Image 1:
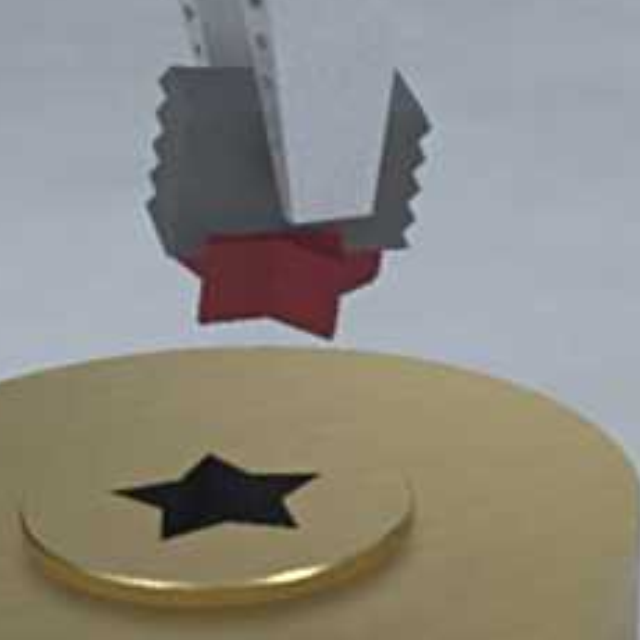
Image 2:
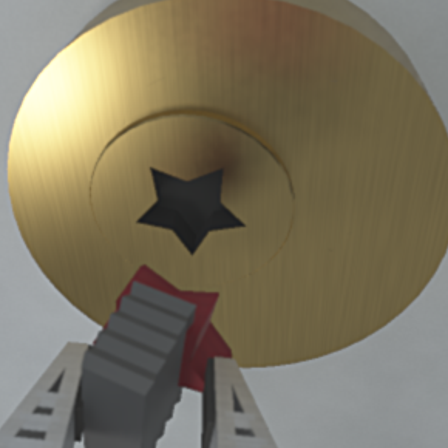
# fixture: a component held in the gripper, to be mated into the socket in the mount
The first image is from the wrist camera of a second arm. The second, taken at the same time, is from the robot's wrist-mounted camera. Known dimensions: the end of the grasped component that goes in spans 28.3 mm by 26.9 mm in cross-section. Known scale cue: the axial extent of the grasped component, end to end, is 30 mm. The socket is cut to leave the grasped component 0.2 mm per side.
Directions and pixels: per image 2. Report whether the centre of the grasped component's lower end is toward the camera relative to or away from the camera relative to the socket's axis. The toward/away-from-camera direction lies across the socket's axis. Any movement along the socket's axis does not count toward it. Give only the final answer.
away
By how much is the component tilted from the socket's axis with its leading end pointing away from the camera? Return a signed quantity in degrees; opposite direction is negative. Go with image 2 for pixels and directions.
-5
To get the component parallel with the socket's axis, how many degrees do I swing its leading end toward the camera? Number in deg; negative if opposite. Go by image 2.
-5
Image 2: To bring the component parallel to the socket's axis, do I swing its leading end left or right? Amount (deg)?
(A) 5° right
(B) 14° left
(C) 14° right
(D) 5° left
B
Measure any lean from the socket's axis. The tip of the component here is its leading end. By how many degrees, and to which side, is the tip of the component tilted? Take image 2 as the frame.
14° to the right
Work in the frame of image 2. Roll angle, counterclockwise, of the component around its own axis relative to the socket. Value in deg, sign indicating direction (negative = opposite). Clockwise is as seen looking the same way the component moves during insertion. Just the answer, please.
-10
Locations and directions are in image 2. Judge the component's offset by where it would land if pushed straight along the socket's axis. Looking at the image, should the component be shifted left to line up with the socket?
Yes
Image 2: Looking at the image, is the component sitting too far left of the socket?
No
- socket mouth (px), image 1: (220, 496)
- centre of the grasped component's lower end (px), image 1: (270, 287)
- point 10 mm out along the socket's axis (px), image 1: (218, 428)
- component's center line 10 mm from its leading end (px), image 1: (279, 222)
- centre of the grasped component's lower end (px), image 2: (176, 314)
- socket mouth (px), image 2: (189, 209)
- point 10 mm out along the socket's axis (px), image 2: (183, 233)
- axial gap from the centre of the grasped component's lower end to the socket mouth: 28.3 mm
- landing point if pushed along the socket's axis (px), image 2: (193, 235)
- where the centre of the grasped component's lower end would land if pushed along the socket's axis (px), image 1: (274, 482)
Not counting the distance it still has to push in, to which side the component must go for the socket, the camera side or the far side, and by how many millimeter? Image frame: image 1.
To the camera side, 3.9 mm.
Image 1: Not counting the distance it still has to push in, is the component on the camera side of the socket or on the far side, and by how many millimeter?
On the far side, 3.9 mm.
